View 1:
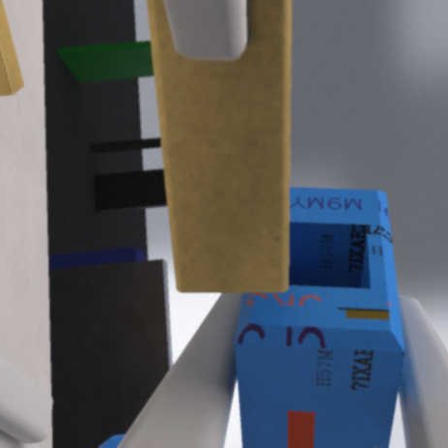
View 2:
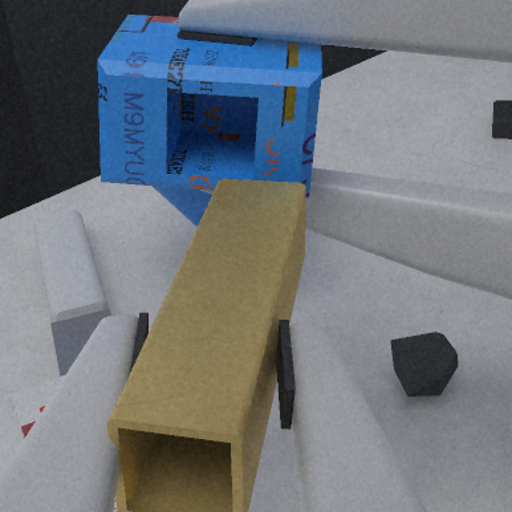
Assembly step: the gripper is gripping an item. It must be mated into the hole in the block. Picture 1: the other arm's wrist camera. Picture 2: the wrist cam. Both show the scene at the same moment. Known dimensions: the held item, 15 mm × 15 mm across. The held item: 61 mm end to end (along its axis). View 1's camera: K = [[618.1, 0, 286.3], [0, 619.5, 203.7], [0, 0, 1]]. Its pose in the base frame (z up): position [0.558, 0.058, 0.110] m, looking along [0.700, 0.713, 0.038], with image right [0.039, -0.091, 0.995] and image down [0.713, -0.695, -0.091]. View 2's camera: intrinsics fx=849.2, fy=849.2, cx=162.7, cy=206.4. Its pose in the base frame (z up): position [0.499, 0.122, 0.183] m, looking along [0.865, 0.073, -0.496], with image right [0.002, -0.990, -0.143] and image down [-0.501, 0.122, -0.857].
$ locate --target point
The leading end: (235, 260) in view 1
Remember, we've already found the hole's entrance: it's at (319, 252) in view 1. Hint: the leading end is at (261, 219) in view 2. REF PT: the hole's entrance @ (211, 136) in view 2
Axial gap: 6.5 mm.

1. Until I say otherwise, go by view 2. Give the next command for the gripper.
Swing the item's rear end 6° right, pivoting on its leading end. Turn it 4° clockwise, as seen from its rear end. Shift the item 11.1 mm left and 11.0 mm to the near side. Then slide it straight in.
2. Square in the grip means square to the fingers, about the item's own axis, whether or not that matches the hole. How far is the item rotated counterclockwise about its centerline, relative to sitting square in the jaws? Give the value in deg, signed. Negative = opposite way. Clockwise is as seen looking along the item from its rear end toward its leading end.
4
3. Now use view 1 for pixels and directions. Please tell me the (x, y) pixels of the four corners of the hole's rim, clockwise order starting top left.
(275, 221), (366, 224), (370, 288), (267, 284)
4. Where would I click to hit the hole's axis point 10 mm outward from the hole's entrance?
(321, 202)
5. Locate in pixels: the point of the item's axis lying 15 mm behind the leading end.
(231, 165)
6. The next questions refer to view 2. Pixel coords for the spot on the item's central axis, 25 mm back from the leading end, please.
(235, 299)
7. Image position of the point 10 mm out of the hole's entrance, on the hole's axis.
(204, 161)
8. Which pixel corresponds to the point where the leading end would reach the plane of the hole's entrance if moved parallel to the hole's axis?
(263, 202)
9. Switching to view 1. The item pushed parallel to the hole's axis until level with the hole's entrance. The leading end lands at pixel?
(237, 293)
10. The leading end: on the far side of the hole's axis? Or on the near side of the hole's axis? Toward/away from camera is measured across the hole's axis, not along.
Near side
